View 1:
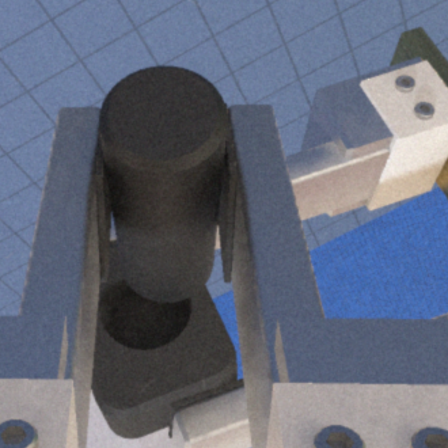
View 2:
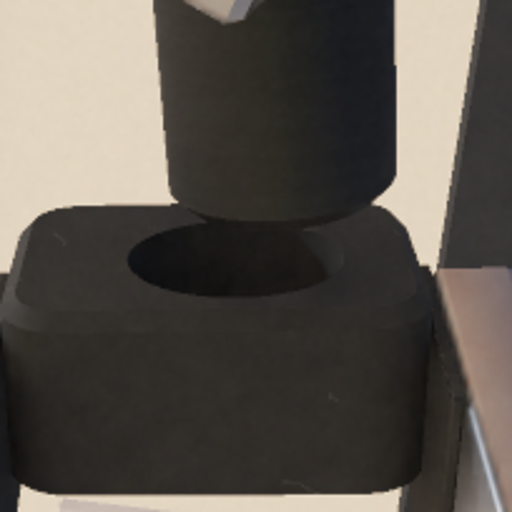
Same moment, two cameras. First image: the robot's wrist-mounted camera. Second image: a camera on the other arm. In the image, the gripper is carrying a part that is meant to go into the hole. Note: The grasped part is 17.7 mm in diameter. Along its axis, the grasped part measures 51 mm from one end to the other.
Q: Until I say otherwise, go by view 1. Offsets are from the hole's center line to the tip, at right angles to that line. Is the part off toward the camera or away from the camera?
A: away from the camera
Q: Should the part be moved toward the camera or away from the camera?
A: toward the camera
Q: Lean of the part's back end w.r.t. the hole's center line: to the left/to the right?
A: Right
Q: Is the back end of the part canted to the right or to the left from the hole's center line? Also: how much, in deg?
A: 3° right
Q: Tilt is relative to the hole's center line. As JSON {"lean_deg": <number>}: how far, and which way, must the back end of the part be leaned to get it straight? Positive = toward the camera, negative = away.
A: {"lean_deg": -3}
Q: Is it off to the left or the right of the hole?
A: right
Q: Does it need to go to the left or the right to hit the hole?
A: left
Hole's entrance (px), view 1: [144, 305]
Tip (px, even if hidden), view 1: [166, 261]
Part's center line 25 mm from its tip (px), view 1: [165, 201]
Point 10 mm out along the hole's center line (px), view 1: [139, 284]
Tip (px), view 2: [282, 193]
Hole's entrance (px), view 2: [234, 257]
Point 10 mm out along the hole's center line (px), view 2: [235, 141]
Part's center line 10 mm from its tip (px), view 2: [276, 68]
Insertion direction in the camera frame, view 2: [0.04, 0.88, 0.47]
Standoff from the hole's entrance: 7.8 mm
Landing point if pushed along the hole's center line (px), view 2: [280, 285]
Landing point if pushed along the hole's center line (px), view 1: [170, 278]
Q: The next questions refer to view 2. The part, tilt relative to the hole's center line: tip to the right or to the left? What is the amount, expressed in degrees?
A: 4° right
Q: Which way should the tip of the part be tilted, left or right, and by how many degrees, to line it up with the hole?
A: Left, 4 degrees
